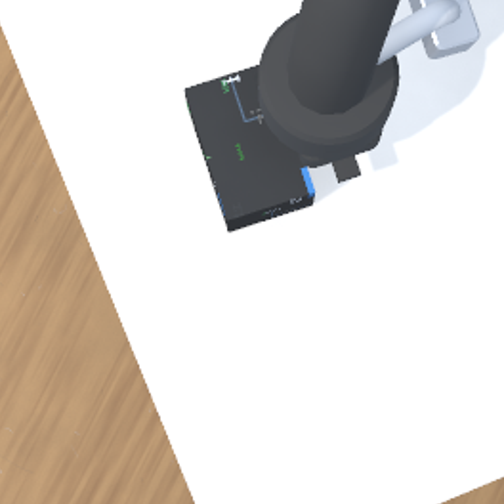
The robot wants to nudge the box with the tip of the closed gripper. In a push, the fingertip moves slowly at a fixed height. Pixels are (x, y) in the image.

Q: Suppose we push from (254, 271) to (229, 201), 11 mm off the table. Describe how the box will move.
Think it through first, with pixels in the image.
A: In the image, it goes mostly up.
The center of mass is at (249, 148).
The push's line passes left of the center of mass.
Pushing up, left of the center of mass, turns it clockwise.
Answer: It slides, and turns clockwise by about 10° (seen from above).
